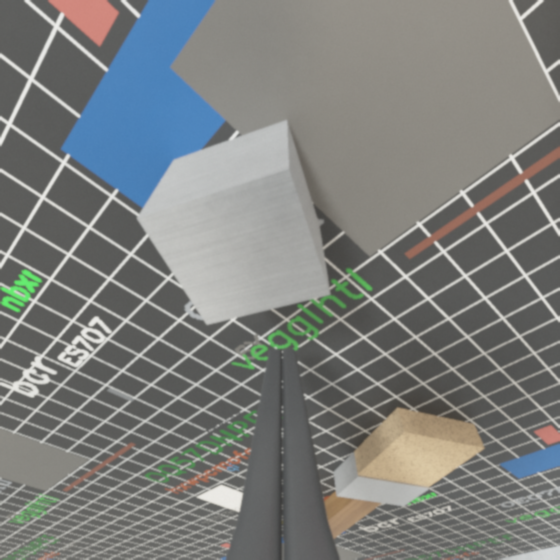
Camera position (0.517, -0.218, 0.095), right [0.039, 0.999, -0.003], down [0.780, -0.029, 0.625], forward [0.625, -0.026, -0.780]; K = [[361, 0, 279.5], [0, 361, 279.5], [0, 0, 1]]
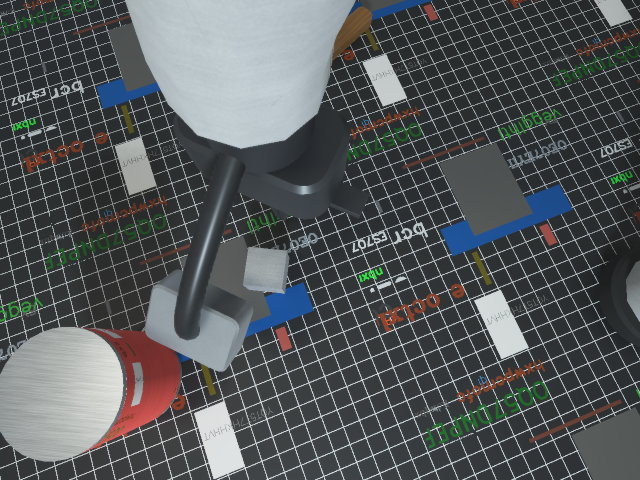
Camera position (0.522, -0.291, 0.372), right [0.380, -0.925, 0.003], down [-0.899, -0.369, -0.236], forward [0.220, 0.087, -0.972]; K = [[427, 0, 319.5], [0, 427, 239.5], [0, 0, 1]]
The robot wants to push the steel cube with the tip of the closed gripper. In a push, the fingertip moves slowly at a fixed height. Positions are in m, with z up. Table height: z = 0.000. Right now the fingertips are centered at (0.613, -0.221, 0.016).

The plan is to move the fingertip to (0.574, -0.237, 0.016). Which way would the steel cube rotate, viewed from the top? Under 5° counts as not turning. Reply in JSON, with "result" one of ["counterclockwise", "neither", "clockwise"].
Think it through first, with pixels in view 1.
The push goes from (282, 358) to (220, 266).
In view 1, it goes mostly up.
The center of mass is at (246, 222).
The push's line passes left of the center of mass.
Pushing up, left of the center of mass, turns it clockwise.
Answer: {"result": "clockwise"}
